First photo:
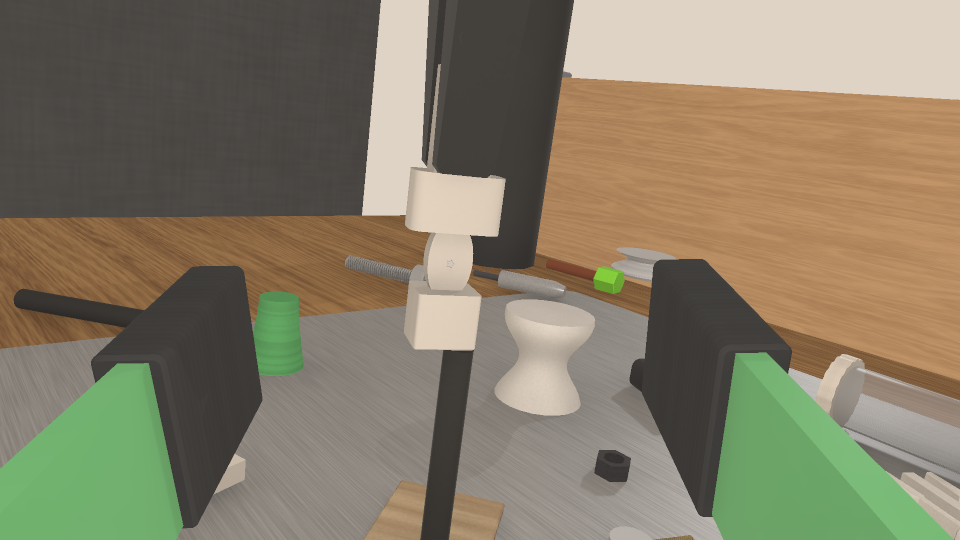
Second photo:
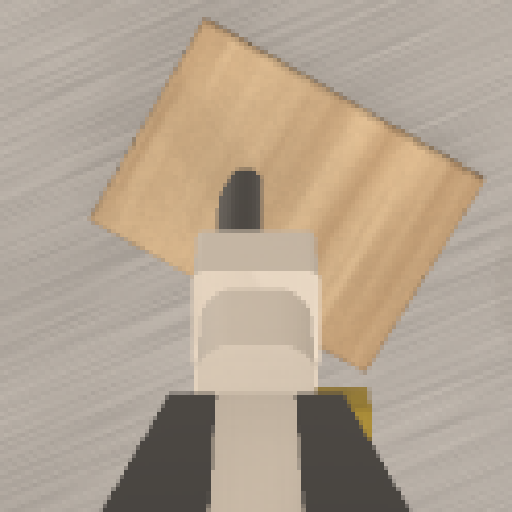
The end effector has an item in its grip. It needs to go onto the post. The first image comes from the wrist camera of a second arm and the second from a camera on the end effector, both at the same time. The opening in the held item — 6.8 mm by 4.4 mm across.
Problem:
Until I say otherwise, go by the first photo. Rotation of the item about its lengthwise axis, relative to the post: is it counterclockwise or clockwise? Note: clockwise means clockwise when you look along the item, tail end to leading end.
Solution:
counterclockwise
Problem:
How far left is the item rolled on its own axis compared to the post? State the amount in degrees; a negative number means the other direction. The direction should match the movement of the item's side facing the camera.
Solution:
-30.1
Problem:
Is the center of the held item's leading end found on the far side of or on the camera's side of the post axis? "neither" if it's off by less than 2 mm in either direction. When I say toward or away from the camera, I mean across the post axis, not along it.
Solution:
neither
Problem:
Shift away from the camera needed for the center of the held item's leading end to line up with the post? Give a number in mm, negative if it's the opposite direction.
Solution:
-0.6
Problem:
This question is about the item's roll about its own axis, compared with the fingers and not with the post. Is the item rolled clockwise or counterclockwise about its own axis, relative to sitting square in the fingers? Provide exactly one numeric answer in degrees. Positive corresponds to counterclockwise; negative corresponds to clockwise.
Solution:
0.0
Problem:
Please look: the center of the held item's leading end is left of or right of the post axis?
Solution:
left
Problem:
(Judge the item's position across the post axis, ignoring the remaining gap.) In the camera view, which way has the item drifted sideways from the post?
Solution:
To the left
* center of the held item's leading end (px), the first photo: (438, 341)
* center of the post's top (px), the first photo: (458, 348)
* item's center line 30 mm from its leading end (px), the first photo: (455, 198)
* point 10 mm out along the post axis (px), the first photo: (464, 302)
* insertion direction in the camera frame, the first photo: [-0.13, 0.97, 0.22]
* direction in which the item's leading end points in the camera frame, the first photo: [-0.13, 0.97, 0.22]
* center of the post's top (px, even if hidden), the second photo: (235, 337)
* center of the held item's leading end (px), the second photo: (256, 299)
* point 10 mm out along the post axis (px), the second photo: (234, 380)
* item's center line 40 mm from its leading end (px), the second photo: (256, 503)
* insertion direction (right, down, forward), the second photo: [0.00, -0.21, 0.98]
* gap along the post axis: 0.8 mm
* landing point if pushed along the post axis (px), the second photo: (256, 296)
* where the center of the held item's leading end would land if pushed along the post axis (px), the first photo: (438, 345)
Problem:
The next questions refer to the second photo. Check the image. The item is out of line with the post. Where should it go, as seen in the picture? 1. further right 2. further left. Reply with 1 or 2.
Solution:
2
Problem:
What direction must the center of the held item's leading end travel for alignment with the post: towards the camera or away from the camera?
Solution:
away
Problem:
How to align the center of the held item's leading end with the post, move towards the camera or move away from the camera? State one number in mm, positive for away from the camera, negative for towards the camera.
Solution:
4.0
